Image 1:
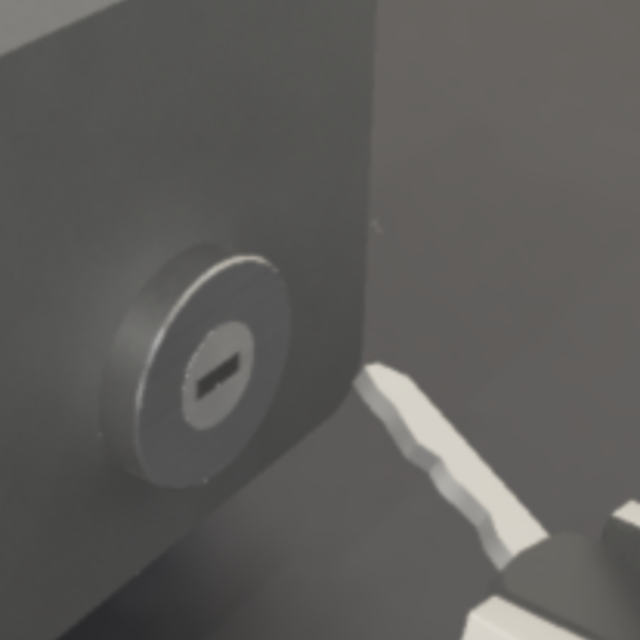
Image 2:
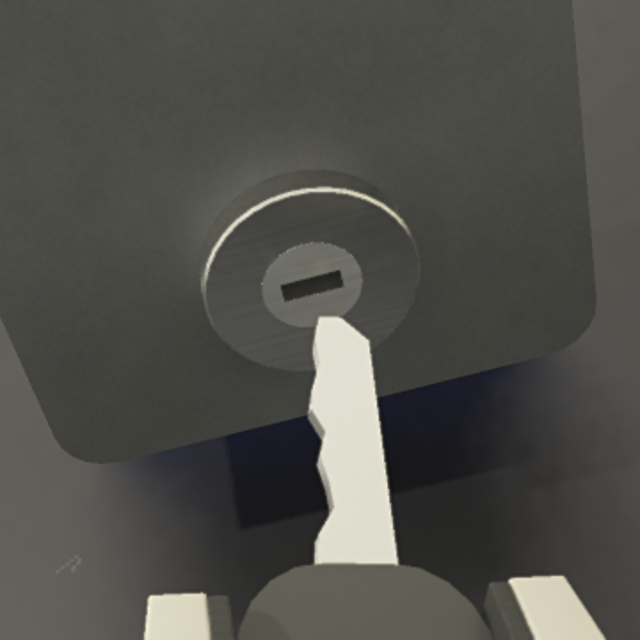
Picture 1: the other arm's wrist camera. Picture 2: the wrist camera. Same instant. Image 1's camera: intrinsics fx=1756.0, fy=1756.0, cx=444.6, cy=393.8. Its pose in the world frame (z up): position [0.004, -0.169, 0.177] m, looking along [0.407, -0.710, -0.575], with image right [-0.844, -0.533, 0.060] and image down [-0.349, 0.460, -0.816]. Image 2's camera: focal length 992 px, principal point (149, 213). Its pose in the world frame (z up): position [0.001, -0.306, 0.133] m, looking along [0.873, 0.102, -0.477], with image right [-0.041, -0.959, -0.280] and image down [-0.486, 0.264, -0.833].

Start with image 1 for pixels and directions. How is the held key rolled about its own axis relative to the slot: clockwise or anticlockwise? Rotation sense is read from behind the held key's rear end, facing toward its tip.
Clockwise
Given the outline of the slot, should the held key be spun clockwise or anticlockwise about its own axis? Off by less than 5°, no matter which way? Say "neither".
Anticlockwise
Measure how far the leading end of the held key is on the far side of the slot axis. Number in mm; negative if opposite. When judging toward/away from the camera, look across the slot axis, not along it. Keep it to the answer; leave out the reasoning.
-6
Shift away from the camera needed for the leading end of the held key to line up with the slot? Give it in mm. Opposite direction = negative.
6
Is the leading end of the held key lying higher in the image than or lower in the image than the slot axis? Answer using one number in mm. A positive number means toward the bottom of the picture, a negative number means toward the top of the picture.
-7
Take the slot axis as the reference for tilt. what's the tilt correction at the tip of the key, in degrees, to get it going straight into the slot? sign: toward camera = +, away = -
-9°
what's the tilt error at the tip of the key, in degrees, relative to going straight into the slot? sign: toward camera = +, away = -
+9°
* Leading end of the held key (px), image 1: (365, 373)
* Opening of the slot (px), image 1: (218, 375)
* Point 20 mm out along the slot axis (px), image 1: (349, 432)
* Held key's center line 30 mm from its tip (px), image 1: (534, 564)
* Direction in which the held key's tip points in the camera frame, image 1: [-0.65, -0.72, 0.25]
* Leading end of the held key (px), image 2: (328, 323)
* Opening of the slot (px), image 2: (312, 285)
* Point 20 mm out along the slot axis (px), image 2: (341, 374)
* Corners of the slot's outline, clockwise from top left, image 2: (280, 285), (340, 269), (344, 286), (284, 302)
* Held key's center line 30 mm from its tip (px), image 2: (356, 584)
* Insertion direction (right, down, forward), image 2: [-0.04, -0.49, 0.87]
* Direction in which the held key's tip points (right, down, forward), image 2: [0.01, -0.82, 0.57]
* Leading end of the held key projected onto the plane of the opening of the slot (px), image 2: (296, 230)
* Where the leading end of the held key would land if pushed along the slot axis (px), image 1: (216, 311)
